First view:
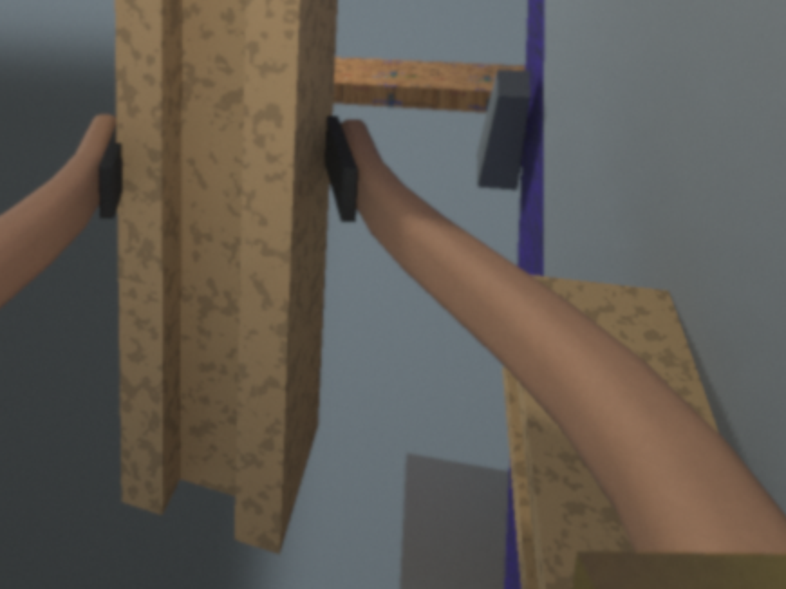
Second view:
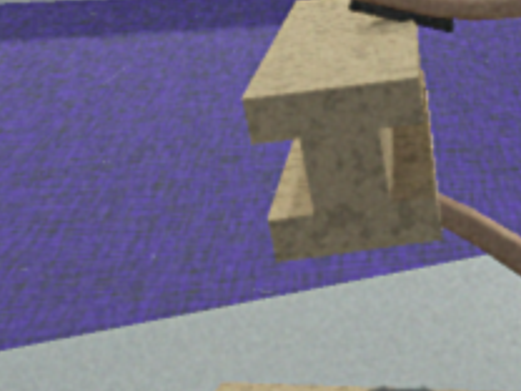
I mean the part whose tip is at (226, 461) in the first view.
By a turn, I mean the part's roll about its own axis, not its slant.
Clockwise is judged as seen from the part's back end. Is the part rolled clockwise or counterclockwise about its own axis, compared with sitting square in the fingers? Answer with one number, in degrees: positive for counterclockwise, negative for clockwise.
-19
